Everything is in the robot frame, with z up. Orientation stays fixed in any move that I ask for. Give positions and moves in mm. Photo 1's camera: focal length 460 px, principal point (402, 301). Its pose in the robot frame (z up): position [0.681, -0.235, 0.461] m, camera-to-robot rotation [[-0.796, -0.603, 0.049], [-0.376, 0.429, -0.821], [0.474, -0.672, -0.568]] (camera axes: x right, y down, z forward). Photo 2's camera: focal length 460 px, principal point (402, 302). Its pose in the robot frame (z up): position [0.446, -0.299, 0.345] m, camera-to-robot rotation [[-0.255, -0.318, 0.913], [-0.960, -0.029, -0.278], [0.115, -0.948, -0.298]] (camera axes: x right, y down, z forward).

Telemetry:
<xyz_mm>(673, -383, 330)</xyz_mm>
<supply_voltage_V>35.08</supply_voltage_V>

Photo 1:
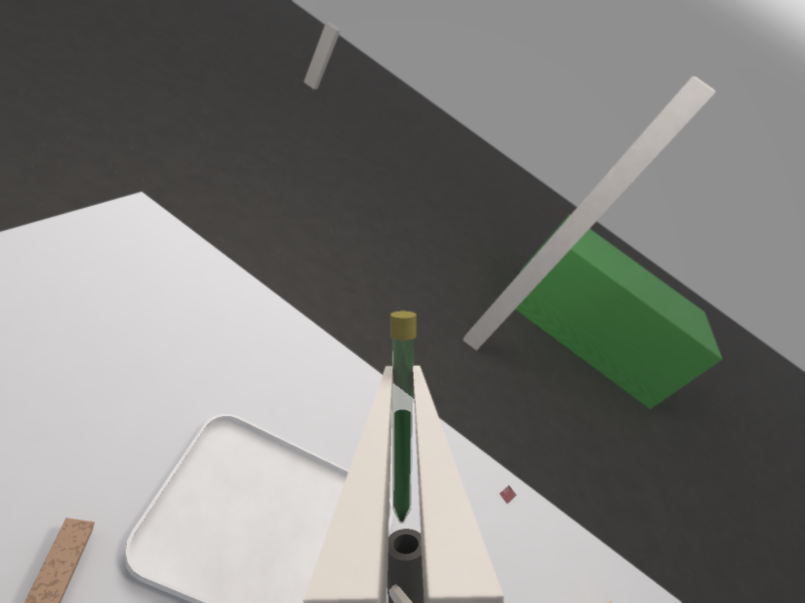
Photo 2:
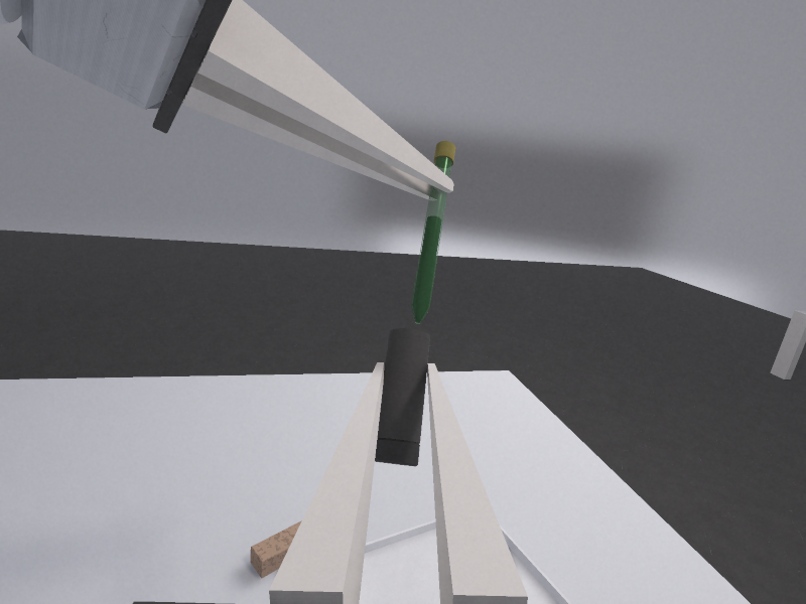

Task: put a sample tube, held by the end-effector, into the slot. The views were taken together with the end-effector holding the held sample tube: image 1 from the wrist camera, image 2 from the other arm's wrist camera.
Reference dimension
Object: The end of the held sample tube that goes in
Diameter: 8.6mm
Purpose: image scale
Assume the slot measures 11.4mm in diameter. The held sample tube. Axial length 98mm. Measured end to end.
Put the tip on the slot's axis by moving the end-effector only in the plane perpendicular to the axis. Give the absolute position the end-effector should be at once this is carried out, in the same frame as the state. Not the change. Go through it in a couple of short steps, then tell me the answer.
Now at (673, -383, 330)
Move by (-3, 4, 3)
x: 673 - 3 = 670
y: -383 + 4 = -379
z: 330 + 3 = 333
Answer: (670, -379, 333)
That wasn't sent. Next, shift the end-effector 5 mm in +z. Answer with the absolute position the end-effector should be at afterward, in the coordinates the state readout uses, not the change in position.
(673, -383, 335)
